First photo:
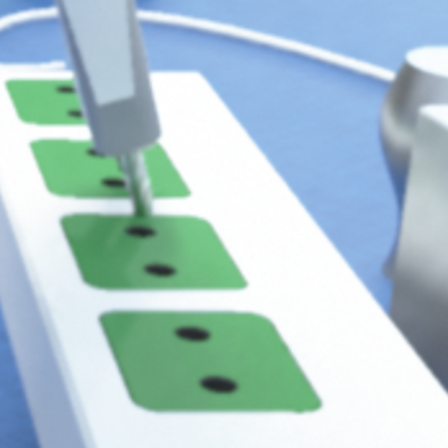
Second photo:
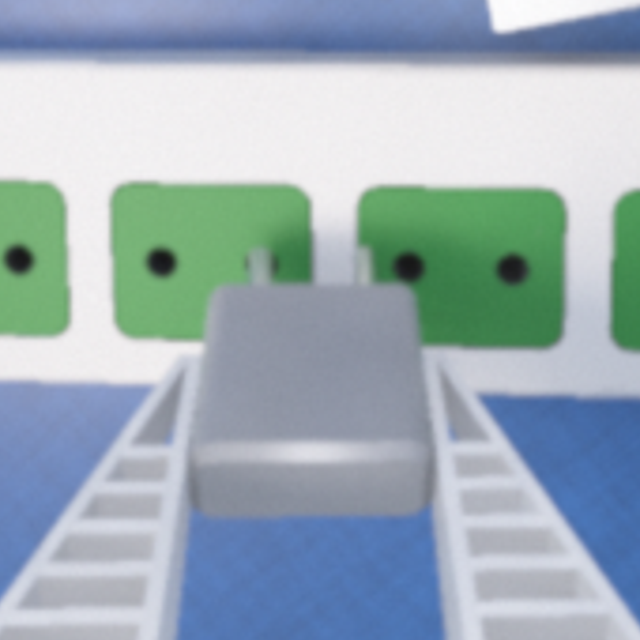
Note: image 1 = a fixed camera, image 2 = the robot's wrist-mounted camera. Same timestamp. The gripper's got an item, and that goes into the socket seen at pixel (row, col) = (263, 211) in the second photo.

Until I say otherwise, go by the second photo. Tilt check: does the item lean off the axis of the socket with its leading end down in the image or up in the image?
up

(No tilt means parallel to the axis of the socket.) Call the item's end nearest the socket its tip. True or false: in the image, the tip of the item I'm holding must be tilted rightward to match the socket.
True

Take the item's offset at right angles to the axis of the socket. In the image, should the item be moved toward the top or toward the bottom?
Bottom

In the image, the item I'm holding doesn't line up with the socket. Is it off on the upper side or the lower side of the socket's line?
upper
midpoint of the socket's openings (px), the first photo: [107, 167]
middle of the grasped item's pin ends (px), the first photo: [136, 190]
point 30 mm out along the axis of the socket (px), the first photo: [118, 32]
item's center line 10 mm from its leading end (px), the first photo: [126, 148]
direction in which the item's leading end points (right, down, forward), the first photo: [0.27, 0.84, 0.47]
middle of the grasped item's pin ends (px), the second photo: [312, 255]
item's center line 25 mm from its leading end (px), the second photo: [312, 339]
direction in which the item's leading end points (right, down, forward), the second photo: [-0.05, -0.45, 0.89]
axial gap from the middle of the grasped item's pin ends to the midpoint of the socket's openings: 0.002 m
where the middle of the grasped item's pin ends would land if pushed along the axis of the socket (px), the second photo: [314, 252]
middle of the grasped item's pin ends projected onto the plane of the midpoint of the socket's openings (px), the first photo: [135, 199]

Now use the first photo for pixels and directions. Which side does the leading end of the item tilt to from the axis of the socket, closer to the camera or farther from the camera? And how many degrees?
11 degrees farther

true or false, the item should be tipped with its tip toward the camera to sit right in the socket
true
